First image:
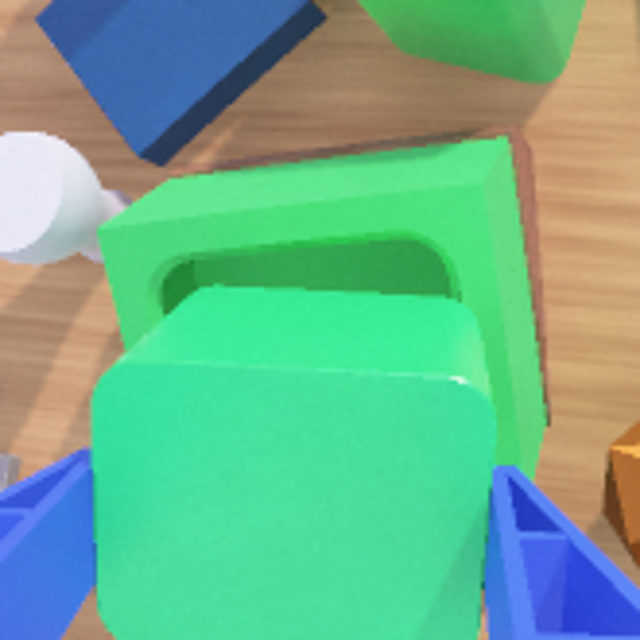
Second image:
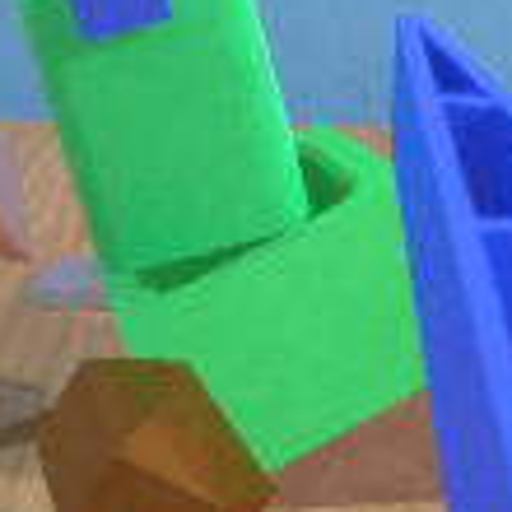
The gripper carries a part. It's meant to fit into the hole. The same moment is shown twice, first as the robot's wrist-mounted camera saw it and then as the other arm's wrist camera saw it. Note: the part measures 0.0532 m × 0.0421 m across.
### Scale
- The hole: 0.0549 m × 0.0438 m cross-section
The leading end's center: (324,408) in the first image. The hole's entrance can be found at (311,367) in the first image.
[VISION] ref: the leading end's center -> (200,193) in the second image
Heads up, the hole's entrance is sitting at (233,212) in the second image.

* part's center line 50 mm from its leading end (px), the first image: (292,504)
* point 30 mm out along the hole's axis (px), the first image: (261,440)
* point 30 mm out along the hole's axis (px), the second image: (172,84)
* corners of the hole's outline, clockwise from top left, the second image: (126,231), (297,143), (360,189), (155,297)
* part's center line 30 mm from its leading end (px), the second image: (161,60)
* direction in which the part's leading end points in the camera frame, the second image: [0.26, 0.94, 0.24]
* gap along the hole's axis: 8 mm
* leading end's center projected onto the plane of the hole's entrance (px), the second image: (216,226)
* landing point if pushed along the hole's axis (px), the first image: (335,390)
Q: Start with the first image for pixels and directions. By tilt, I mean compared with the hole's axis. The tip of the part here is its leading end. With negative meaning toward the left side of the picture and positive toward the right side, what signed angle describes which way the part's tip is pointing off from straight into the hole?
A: -10°
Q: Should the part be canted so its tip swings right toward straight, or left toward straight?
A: Right
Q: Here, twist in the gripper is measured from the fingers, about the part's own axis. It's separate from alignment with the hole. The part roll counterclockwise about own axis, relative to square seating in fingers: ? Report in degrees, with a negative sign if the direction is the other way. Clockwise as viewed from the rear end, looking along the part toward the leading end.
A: -1
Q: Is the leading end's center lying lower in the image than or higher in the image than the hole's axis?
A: lower
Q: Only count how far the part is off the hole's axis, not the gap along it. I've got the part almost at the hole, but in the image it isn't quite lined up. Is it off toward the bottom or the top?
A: bottom
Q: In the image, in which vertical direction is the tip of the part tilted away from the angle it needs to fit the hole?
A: Down
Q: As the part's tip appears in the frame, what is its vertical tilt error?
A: Tip tilted down
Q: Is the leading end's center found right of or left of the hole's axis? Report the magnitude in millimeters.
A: right, 5 mm
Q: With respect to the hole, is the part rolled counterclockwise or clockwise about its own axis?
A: clockwise
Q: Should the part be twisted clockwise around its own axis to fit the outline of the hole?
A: no
